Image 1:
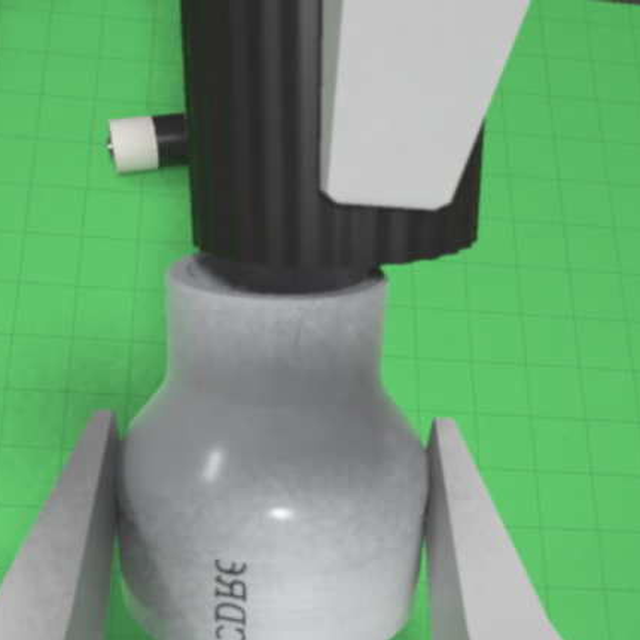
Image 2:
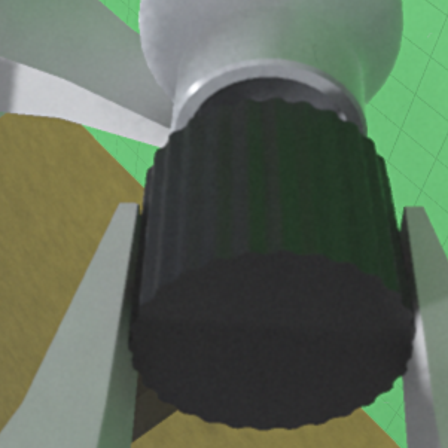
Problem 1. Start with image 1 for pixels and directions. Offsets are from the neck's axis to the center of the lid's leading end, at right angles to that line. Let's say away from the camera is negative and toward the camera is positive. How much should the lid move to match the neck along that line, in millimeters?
+1.8 mm
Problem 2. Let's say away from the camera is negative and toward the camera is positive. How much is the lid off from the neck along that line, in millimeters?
-1.8 mm
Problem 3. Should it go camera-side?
Yes.
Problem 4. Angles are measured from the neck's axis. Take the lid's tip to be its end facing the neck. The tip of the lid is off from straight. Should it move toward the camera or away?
away
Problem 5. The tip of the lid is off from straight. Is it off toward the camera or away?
toward
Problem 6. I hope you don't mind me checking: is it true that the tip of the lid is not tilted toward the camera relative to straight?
No
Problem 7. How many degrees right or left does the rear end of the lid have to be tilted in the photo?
3° right.
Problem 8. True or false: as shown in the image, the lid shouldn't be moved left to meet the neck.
False
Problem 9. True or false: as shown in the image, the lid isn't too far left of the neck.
True
